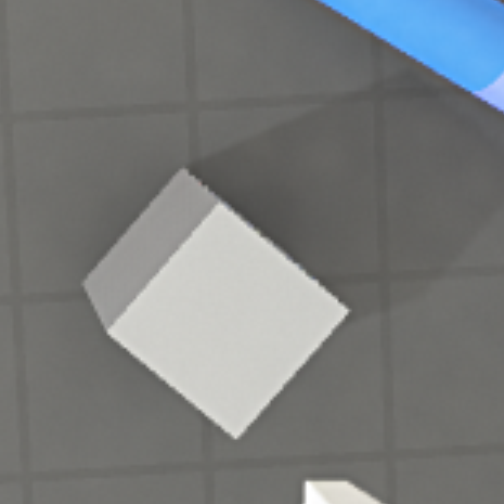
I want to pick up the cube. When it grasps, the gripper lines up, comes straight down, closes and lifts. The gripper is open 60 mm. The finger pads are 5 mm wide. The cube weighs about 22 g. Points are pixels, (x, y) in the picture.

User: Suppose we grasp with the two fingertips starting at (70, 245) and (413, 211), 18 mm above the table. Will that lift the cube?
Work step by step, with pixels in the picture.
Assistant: Way in: clear.
The fingers overlap it by 11 mm from their tips.
They meet a corner or a slope.
That's too steep for friction to hold.
Answer: No
